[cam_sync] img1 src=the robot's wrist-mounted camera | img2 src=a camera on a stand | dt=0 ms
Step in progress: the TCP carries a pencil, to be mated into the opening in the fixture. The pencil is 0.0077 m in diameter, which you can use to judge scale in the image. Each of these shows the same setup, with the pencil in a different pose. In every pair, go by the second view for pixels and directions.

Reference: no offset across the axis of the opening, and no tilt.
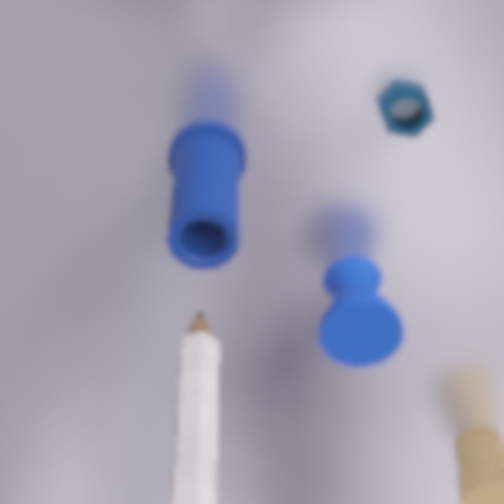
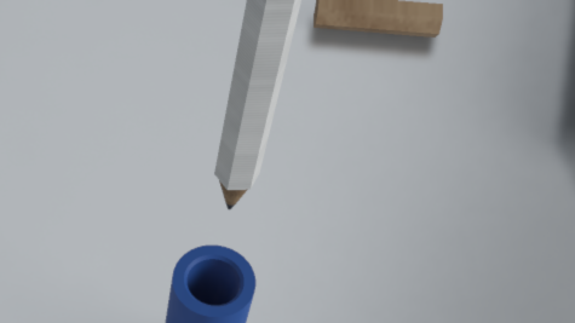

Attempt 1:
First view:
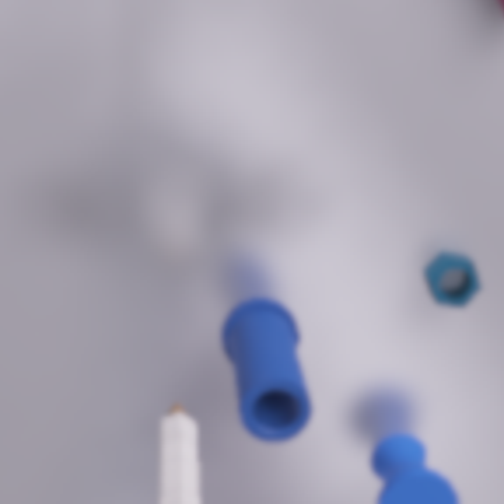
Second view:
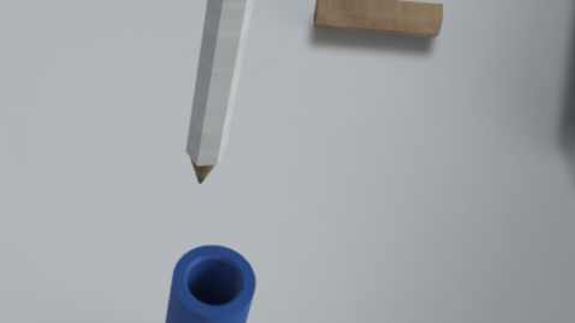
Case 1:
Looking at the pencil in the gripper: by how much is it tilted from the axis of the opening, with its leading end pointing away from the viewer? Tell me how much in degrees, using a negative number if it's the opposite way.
0
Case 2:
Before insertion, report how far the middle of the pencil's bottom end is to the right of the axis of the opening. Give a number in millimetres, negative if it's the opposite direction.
-6.3
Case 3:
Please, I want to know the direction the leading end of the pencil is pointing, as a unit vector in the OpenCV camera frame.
[0.03, 0.46, 0.89]
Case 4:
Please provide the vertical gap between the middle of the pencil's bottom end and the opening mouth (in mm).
1.6

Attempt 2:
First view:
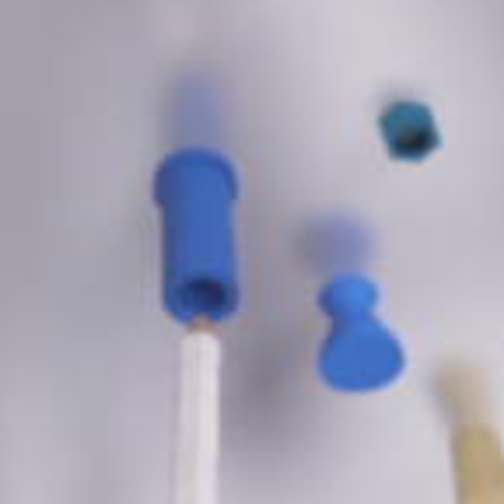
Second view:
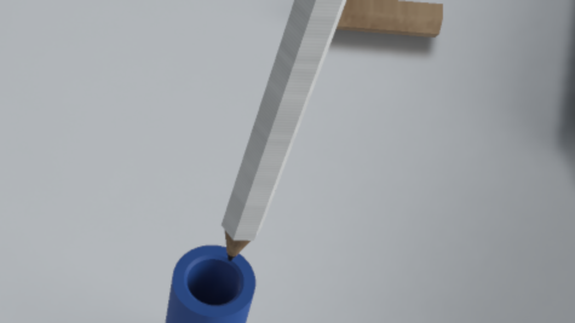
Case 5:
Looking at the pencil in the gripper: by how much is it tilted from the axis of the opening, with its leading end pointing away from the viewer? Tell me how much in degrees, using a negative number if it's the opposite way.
-6
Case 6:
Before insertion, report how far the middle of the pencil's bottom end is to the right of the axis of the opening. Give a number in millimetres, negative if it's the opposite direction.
+2.1
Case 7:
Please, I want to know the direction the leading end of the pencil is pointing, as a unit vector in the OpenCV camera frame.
[-0.07, 0.53, 0.84]
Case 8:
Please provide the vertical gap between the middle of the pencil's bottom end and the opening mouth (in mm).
6.5

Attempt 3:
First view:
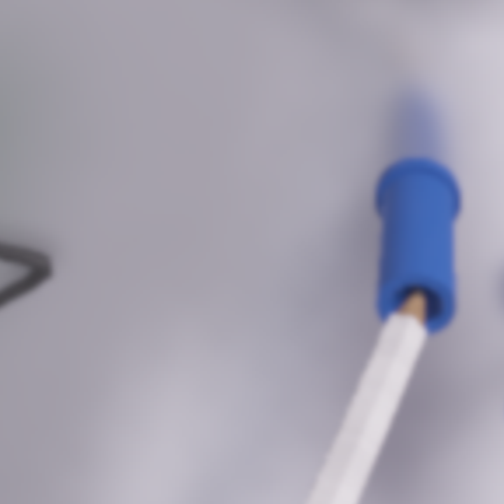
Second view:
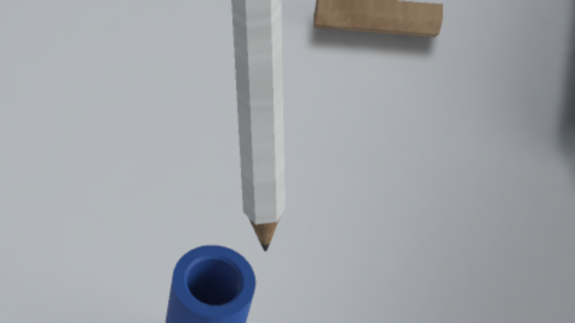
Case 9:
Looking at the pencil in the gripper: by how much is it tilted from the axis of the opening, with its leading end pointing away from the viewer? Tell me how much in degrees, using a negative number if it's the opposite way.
-10
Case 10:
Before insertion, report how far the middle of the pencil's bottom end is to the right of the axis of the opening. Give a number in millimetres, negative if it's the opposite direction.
+8.2
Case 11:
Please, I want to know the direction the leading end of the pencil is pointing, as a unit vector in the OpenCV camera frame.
[0.17, 0.64, 0.75]
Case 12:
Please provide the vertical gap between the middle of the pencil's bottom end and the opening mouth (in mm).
6.9
